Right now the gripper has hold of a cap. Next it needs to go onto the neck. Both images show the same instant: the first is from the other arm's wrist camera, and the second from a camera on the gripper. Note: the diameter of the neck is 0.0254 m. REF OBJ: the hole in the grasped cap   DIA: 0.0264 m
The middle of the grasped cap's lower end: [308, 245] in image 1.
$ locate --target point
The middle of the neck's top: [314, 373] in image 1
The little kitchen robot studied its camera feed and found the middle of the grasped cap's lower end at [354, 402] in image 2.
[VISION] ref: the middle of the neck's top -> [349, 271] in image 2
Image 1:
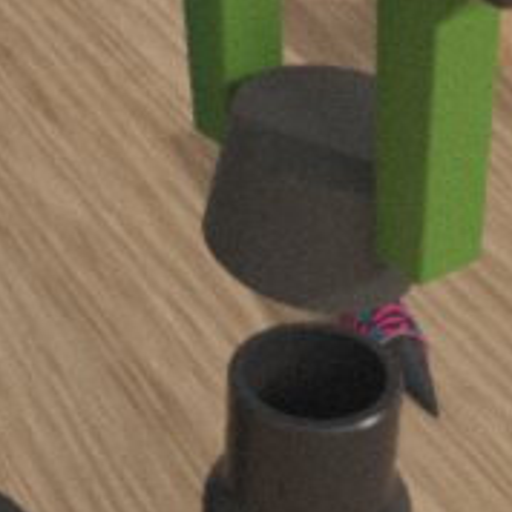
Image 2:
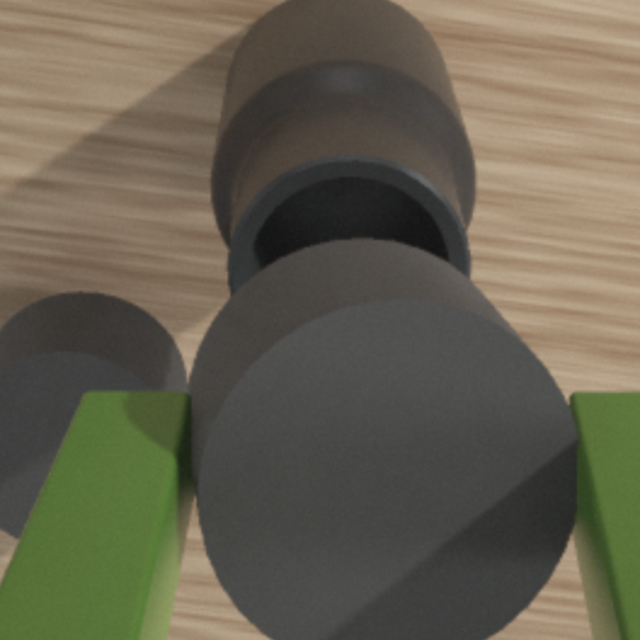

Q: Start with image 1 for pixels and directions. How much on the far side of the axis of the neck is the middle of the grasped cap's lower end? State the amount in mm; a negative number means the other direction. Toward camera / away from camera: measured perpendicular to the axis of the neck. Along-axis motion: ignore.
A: -1.5
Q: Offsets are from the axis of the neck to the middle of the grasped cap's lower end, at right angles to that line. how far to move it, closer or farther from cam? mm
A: farther, 1.5 mm
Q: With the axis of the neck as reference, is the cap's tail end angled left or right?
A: right
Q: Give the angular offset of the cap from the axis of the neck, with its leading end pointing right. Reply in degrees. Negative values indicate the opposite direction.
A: -10.6
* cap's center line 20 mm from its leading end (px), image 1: [344, 127]
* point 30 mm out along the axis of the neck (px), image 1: [326, 205]
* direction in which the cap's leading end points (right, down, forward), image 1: [-0.12, 0.80, 0.59]
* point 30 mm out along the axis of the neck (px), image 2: [358, 408]
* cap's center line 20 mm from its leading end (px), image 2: [393, 487]
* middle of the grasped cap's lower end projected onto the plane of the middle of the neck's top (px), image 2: [348, 294]
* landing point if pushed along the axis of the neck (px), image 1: [300, 378]
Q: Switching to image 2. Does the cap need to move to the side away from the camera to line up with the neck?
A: No
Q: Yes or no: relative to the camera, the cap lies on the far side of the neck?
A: Yes
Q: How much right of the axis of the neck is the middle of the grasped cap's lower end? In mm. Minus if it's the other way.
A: -0.3
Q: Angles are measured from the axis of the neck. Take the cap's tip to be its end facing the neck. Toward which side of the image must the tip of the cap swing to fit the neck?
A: Right
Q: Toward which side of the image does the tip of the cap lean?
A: Left
